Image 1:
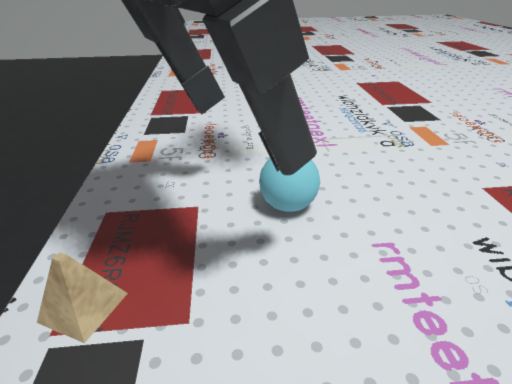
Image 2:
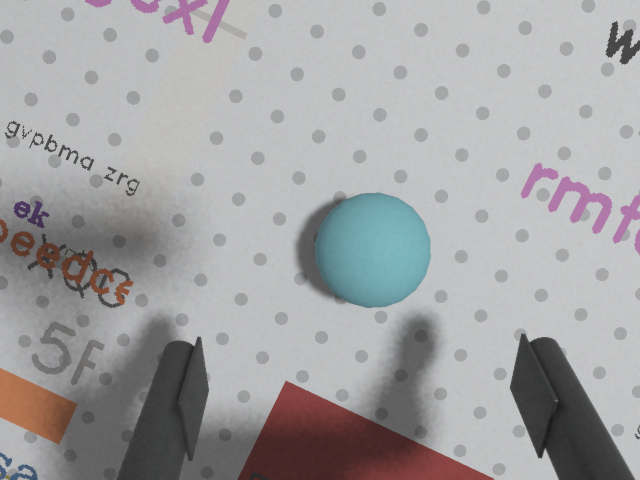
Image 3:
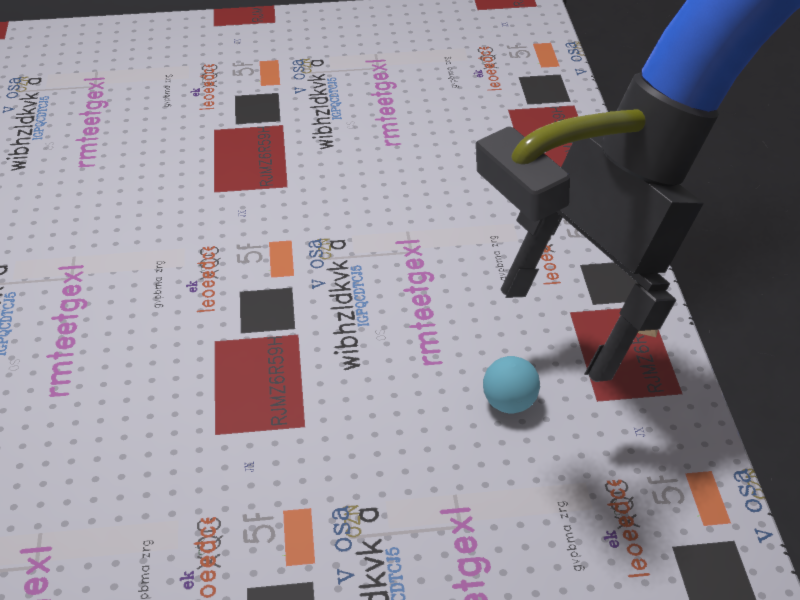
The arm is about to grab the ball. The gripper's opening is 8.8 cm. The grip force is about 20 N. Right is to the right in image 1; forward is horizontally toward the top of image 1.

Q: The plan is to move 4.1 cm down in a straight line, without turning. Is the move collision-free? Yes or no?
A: Yes
